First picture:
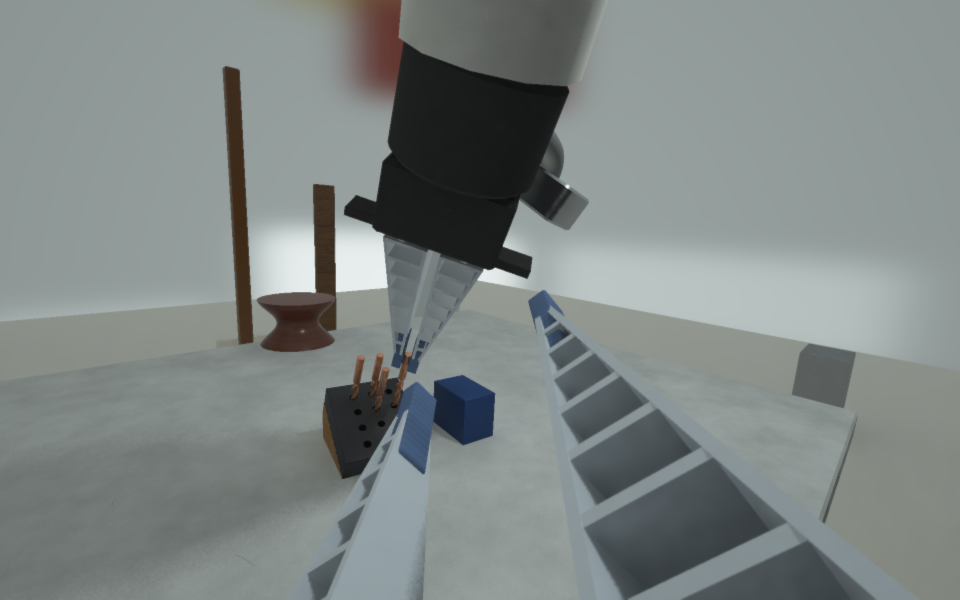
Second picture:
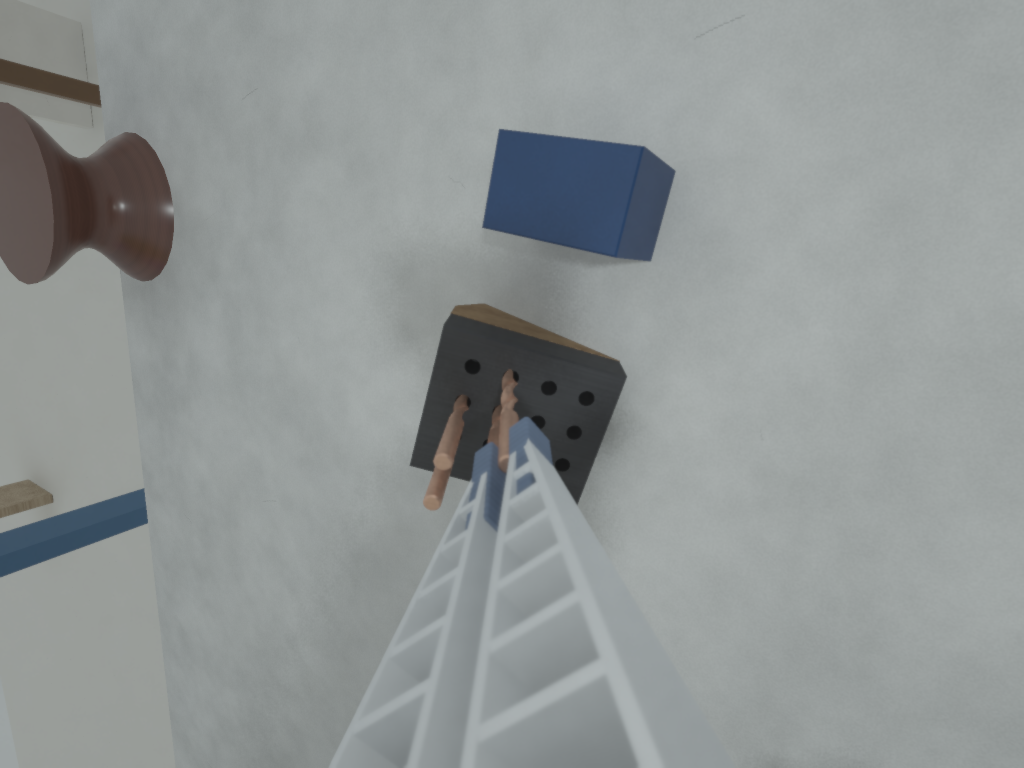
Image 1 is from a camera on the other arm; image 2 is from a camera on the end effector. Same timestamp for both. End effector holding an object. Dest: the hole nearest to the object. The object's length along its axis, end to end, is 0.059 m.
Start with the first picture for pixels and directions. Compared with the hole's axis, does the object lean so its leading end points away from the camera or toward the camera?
away
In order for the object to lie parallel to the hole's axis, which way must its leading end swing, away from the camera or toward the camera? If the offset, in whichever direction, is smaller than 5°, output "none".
none
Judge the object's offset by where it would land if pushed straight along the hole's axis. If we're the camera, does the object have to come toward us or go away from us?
toward us
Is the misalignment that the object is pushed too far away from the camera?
Yes
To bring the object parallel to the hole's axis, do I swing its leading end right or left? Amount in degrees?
0°
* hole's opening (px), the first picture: [393, 405]
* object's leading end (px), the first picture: [394, 404]
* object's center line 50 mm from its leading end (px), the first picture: [405, 362]
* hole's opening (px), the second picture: [510, 377]
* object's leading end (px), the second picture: [509, 376]
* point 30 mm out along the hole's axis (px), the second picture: [506, 411]
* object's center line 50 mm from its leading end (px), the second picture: [508, 446]
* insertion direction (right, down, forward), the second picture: [0.04, -0.35, 0.94]
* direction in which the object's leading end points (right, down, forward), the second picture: [0.00, -0.38, 0.92]
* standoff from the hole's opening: 0.3 mm
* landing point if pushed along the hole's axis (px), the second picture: [509, 375]
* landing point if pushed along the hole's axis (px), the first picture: [394, 404]
